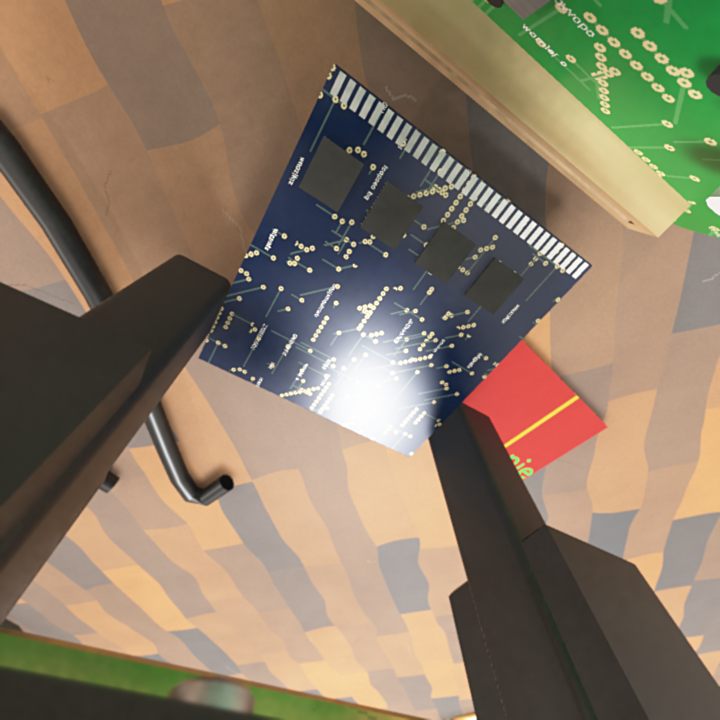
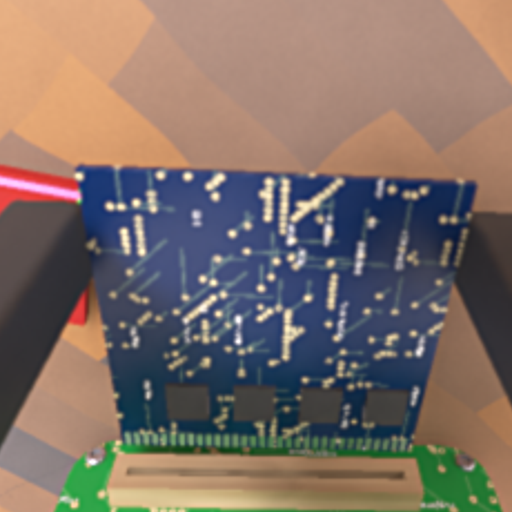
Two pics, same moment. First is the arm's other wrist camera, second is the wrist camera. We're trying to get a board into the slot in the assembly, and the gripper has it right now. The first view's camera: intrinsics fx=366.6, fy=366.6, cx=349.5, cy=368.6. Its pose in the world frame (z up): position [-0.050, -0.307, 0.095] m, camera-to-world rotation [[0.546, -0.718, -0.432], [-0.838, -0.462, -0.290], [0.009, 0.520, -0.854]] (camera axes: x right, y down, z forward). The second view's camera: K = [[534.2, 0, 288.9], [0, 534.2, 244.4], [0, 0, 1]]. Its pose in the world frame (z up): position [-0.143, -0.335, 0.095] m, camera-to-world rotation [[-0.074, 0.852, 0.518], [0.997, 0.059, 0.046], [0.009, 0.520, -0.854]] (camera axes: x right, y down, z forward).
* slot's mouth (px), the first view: [515, 125]
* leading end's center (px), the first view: [479, 176]
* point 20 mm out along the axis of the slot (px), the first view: [446, 224]
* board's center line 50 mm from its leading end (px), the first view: [346, 364]
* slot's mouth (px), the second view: [267, 472]
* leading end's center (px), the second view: [267, 445]
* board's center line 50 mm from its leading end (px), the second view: [275, 262]
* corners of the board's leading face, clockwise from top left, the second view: [129, 438], [403, 445], [405, 451], [127, 444]
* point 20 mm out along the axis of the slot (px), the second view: [268, 415]
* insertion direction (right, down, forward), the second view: [-0.04, 0.85, 0.52]
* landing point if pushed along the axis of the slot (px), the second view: [266, 472]
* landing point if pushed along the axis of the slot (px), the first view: [514, 125]
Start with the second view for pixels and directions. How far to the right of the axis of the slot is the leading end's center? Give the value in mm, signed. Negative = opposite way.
0.0
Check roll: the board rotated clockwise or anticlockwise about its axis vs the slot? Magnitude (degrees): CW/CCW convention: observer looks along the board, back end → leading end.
0 degrees
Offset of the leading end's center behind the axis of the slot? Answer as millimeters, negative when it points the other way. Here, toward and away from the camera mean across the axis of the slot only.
0.2
